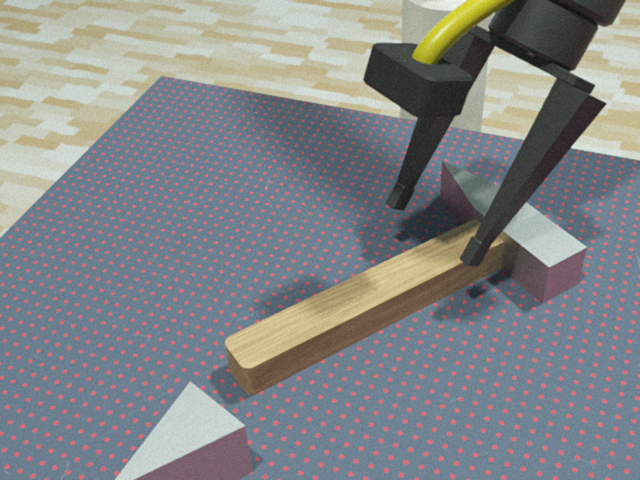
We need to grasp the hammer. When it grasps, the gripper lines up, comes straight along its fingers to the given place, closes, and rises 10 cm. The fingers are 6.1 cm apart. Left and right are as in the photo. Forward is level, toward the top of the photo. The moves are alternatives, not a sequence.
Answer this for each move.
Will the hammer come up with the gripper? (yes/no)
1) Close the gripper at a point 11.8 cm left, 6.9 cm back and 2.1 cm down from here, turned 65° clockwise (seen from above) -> no
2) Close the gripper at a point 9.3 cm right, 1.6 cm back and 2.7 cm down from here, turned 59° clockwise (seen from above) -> no
